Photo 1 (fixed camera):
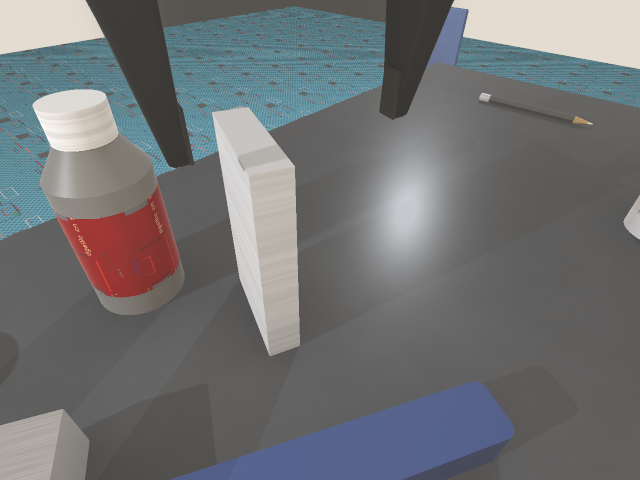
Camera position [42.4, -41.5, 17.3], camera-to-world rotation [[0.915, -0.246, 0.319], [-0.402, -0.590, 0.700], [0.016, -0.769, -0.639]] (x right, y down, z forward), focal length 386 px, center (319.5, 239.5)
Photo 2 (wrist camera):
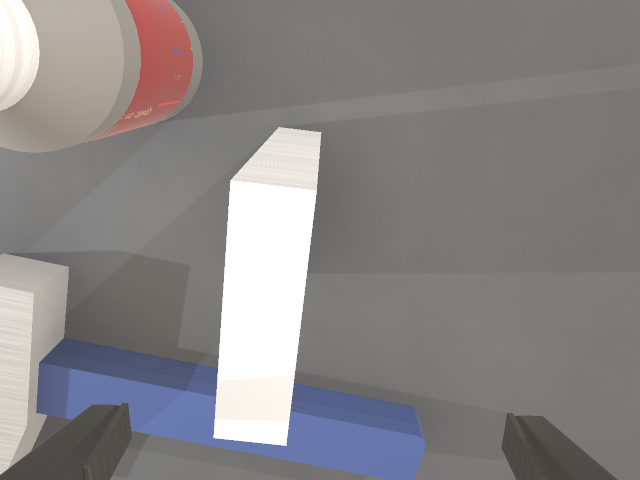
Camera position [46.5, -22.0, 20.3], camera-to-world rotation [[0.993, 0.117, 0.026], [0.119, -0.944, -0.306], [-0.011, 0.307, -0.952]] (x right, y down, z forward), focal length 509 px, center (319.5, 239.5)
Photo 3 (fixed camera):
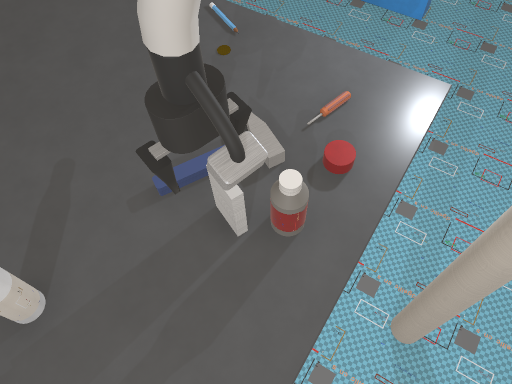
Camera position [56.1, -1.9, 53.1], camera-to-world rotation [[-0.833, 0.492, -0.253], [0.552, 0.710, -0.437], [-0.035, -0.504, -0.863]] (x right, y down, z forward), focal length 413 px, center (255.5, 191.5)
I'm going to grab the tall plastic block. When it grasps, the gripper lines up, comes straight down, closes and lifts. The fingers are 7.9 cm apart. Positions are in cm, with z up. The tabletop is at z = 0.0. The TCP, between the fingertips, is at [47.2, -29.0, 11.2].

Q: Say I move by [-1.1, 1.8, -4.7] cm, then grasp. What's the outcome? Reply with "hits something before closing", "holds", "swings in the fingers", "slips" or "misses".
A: holds

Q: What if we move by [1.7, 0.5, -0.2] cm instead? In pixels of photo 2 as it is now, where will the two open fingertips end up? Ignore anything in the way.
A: [215, 404] and [584, 414]

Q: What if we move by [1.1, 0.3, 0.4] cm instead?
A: [178, 426] and [566, 436]
